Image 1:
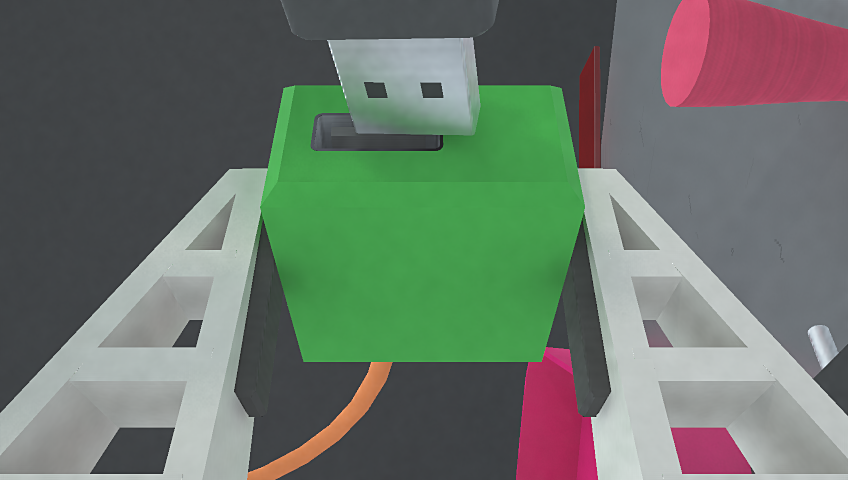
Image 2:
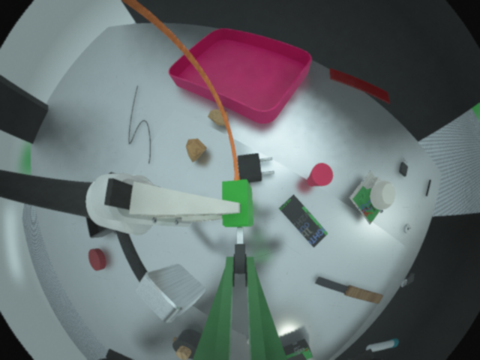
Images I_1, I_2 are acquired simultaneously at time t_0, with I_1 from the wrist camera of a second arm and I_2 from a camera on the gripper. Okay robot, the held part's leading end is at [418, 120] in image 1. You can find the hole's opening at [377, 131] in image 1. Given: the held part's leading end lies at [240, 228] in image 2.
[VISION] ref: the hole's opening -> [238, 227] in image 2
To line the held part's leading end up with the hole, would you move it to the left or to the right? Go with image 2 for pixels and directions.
Left
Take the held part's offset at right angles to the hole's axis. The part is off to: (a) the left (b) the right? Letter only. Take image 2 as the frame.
b
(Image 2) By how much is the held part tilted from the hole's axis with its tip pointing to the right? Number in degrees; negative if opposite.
2
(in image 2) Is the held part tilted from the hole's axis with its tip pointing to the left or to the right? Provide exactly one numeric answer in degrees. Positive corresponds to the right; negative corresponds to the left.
2
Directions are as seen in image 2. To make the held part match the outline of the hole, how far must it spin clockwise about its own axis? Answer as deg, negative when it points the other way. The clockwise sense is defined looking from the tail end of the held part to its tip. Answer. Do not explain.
-11
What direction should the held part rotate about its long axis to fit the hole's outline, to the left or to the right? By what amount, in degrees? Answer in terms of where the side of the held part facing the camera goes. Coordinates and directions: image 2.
Left, 11 degrees
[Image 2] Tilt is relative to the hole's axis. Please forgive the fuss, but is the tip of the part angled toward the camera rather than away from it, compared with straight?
No
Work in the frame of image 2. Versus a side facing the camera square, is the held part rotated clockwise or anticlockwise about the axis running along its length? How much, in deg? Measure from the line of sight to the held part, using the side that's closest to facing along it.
Hard to tell from this view: probably between 19 degrees clockwise and 10 degrees anticlockwise. A closer look or another angle would help.
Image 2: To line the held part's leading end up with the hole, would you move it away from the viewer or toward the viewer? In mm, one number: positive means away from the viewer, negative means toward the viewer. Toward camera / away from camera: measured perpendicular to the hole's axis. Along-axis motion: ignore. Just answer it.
-3.9
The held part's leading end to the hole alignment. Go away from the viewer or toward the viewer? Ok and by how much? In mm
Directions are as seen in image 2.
Toward, 3.9 mm
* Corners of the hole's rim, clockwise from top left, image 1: [318, 115], [439, 115], [439, 148], [313, 148]
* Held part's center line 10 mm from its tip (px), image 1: [400, 34]
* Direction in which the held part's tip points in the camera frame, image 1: [0.15, 0.62, 0.77]
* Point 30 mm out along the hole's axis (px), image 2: [239, 267]
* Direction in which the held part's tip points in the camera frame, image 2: [0.00, -0.91, 0.41]
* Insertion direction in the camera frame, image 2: [-0.03, -0.96, 0.27]
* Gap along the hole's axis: 1.0 mm
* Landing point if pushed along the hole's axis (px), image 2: [239, 227]
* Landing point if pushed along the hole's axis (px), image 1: [418, 128]
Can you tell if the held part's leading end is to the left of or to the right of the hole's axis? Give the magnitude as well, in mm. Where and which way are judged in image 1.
Right, 4.1 mm
